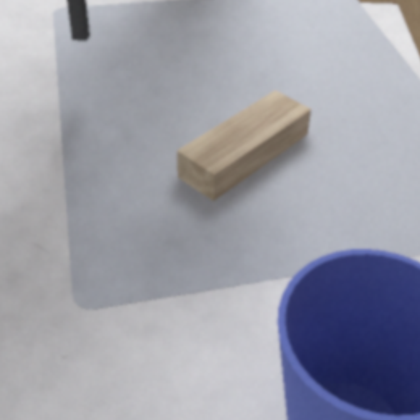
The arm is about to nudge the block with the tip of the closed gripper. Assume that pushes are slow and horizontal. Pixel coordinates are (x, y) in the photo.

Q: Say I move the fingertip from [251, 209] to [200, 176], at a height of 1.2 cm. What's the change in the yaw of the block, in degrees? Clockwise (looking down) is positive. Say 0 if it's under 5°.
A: 16
